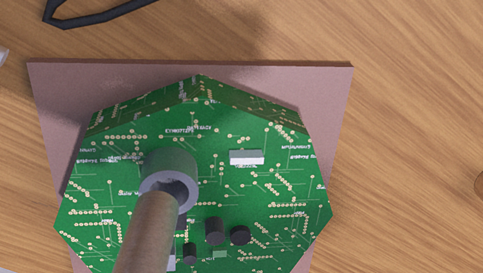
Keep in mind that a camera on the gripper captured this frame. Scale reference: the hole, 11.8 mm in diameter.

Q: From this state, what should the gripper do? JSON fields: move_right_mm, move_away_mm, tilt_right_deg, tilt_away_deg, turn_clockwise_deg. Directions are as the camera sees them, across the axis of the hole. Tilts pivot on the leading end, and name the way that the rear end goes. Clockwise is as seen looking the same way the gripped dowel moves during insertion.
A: {"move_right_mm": 2.7, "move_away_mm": 3.5, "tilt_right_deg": 8, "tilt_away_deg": -2, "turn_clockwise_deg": 0}
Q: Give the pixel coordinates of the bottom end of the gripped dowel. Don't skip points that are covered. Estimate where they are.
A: (158, 205)
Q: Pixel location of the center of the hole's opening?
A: (168, 194)
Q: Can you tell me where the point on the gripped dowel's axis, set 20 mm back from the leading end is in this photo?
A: (141, 266)
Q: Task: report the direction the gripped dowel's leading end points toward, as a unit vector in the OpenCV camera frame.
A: [0.01, -0.55, 0.84]
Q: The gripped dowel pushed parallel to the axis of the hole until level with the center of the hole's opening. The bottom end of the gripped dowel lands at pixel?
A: (159, 184)
